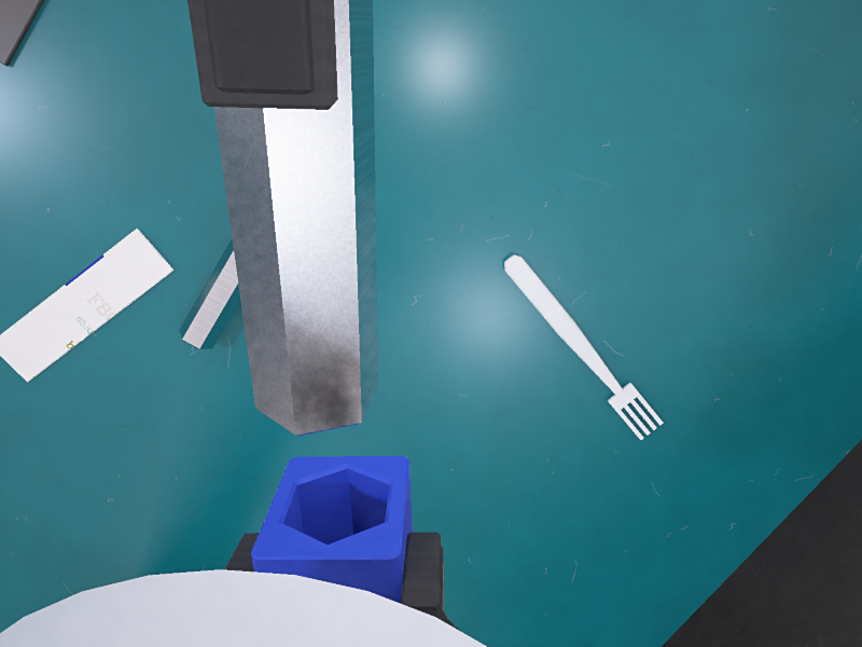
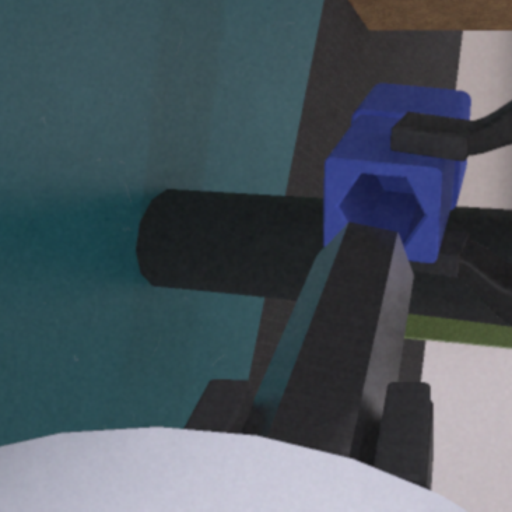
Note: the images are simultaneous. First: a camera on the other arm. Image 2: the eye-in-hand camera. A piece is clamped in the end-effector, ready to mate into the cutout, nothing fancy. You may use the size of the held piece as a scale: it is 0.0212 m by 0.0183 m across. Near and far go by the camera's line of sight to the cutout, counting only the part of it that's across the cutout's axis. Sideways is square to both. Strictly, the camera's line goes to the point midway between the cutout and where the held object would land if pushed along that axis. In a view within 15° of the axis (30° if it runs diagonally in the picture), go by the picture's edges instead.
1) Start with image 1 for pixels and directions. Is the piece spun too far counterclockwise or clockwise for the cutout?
Clockwise
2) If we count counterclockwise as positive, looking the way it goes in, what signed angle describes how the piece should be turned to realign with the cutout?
9°
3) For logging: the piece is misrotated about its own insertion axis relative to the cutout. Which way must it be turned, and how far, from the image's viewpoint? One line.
counterclockwise 9 degrees
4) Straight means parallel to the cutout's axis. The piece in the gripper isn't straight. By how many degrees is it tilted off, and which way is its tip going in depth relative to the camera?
6°, tip away from the camera
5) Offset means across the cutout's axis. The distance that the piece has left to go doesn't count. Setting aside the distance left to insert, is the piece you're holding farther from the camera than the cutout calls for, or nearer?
Nearer
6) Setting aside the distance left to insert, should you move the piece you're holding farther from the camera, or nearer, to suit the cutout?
Farther
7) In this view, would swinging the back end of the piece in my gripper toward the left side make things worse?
No
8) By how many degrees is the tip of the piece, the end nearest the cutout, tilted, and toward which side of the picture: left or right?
2° to the left
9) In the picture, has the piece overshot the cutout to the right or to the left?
It has overshot to the left.
